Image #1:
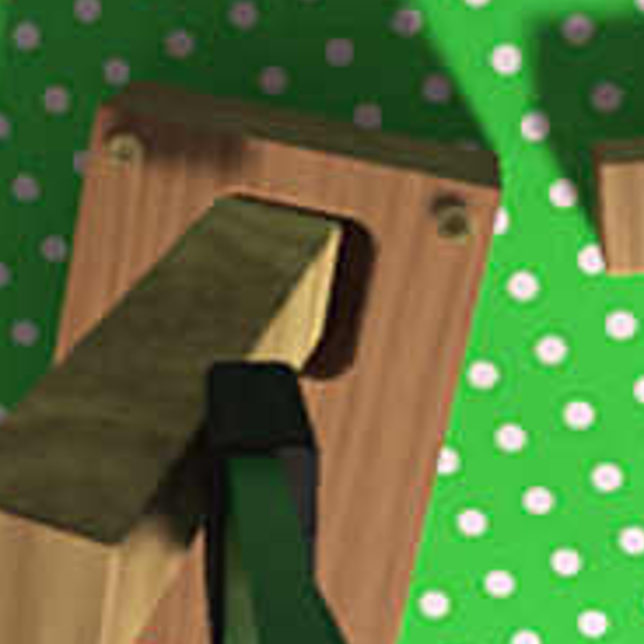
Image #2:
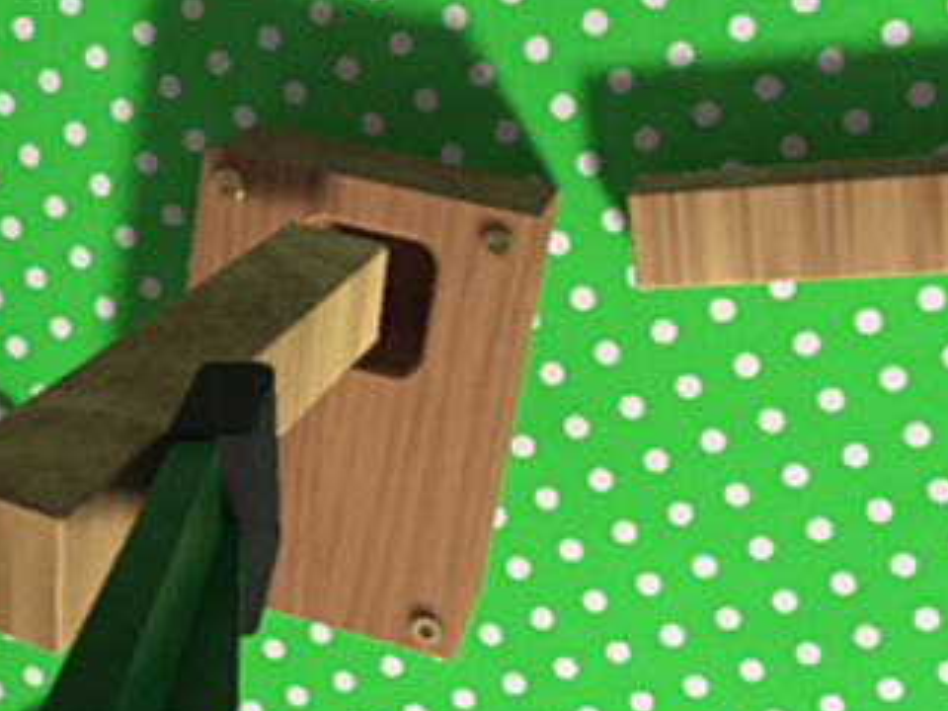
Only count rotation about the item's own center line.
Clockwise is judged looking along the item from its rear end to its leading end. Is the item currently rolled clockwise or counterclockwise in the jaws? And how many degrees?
Clockwise, 7.4 degrees

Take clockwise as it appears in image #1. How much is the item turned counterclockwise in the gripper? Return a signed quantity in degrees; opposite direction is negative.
-7.4

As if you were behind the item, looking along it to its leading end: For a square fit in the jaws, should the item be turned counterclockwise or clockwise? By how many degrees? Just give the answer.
Counterclockwise, 7.4 degrees

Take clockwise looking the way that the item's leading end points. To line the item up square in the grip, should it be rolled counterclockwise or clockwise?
Counterclockwise
